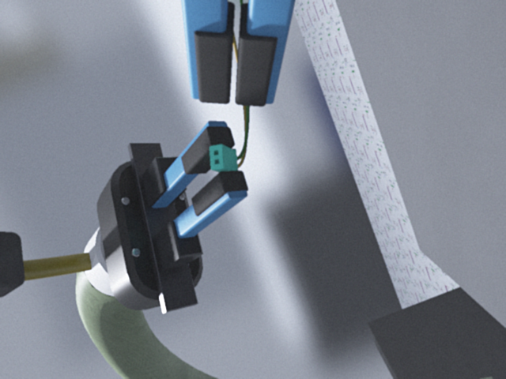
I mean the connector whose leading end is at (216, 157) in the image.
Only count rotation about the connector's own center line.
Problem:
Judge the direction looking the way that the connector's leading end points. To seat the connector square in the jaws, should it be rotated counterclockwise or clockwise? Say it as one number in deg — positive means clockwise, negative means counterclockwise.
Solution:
13
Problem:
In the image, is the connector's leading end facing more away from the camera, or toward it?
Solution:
Toward
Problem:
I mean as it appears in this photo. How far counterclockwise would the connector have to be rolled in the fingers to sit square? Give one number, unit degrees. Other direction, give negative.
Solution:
13
